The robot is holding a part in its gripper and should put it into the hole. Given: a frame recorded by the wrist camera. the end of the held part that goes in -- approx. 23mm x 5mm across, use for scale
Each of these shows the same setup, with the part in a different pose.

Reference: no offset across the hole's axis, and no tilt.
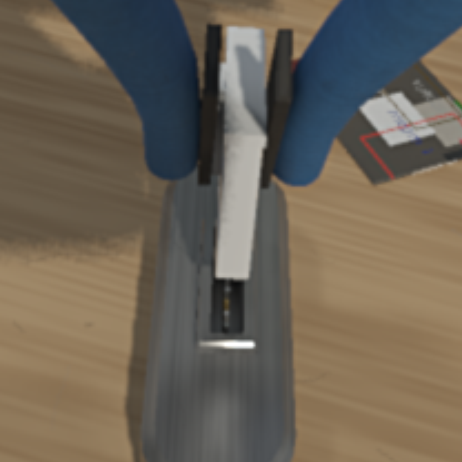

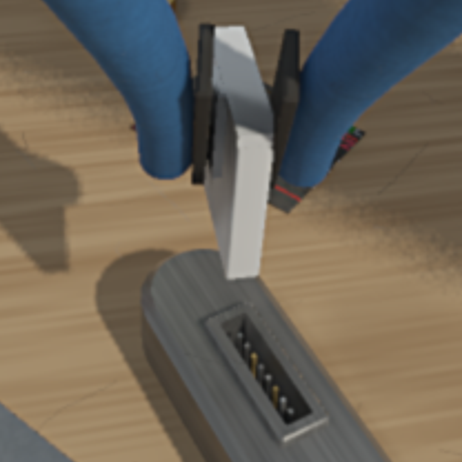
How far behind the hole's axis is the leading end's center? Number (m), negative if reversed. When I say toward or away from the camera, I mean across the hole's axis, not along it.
0.0066
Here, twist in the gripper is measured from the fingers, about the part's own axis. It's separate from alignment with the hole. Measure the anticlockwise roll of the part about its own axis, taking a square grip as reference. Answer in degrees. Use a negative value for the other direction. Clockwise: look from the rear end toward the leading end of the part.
12
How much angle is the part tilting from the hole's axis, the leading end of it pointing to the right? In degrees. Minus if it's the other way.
-2
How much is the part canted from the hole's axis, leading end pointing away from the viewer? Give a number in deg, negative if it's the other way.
-2
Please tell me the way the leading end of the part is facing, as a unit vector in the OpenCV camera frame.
[-0.12, 0.77, 0.63]

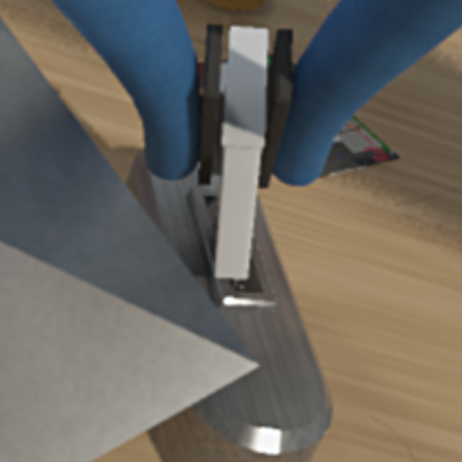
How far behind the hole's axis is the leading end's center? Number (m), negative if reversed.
-0.0022
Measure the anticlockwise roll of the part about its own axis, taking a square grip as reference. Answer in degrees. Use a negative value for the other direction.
-2
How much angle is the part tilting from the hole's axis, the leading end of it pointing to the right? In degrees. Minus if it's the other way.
12
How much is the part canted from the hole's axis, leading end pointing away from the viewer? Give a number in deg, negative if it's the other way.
11
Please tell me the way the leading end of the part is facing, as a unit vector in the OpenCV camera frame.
[-0.12, 0.77, 0.63]

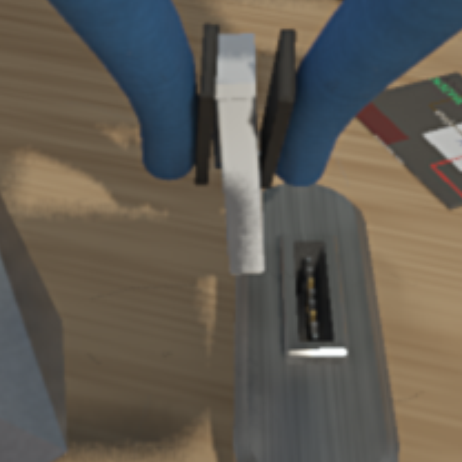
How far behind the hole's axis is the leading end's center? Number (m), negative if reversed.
0.0020
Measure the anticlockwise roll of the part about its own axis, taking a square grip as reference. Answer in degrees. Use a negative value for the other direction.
-1
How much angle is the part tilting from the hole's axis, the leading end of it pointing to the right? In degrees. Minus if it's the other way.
5
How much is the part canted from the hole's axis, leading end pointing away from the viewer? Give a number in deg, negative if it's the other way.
-13
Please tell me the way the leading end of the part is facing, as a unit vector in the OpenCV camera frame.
[0.03, 0.94, 0.34]

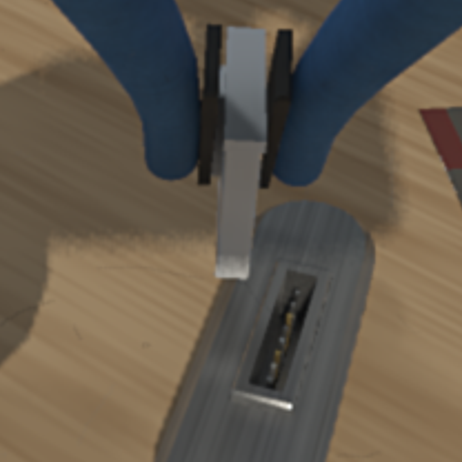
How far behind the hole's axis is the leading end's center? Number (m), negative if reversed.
0.0132
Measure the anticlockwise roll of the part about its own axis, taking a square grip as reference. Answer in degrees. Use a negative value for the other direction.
0
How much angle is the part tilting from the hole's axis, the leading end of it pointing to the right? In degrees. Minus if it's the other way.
0
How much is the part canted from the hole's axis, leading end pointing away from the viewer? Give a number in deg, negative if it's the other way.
2
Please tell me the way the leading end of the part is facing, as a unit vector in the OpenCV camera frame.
[-0.12, 0.75, 0.65]
